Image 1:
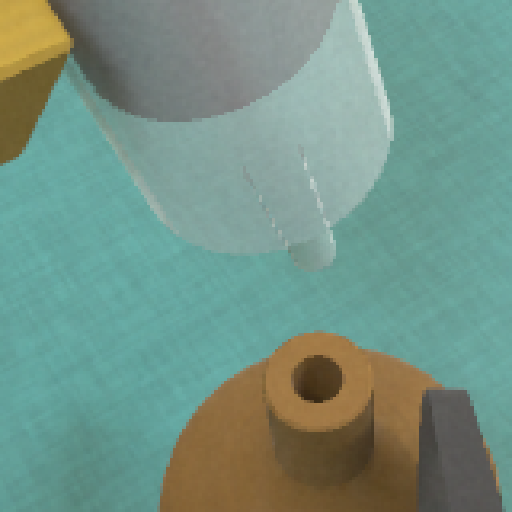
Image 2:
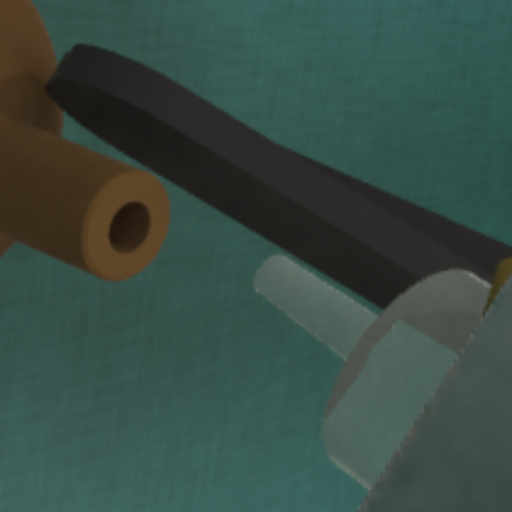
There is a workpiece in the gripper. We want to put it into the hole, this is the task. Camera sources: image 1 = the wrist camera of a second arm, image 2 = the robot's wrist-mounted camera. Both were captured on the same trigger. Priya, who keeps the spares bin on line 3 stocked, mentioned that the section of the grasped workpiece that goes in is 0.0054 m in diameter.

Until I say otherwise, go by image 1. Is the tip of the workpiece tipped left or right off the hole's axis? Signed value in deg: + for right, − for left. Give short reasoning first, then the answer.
Tip at [314, 252]
30 mm back along its center line: [222, 51]
If it were straight, that would be at [295, 36]
The difference has a component of 74.2 px left
At about 13.4 px/mm, that's 74.2 / 13.4 = 5.5 mm
Its tail end leans asin(5.5 / 30) = 11° that way, so its tip points right
Answer: +11
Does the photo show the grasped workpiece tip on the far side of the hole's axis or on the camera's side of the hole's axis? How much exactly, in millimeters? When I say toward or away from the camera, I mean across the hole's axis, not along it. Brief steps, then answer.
Image 1: tip at [314, 252], hole at [317, 378]
Image 2: tip at [270, 273], hole at [130, 227]
Let g be the gap along the axis, d the offset away from image 1's camera, and s the offset to the right in image 1
s ≈ 0.9 mm
In image 1 it looks 12.0 mm out along the axis: 0.45 g + 0.89 d - 0.01 s = 12.0
In image 2 it looks 13.2 mm out along the axis: 0.76 g - 0.65 d + 0.06 s = 13.2
Solving: g = 20.1 mm, d = 3.3 mm
Answer: 3.3 mm to the far side
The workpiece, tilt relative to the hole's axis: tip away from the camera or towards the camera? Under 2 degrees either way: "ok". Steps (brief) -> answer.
If it were straight, the workpiece would be seen about 33° from end-on
It's seen about 33° from end-on
Its tail end leans 33 - 33 = 0°
Answer: ok
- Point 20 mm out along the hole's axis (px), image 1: [307, 283]
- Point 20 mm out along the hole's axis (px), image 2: [282, 292]
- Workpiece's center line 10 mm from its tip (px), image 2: [344, 325]
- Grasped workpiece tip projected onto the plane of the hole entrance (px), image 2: [114, 208]
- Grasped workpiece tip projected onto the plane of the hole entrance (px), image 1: [323, 351]
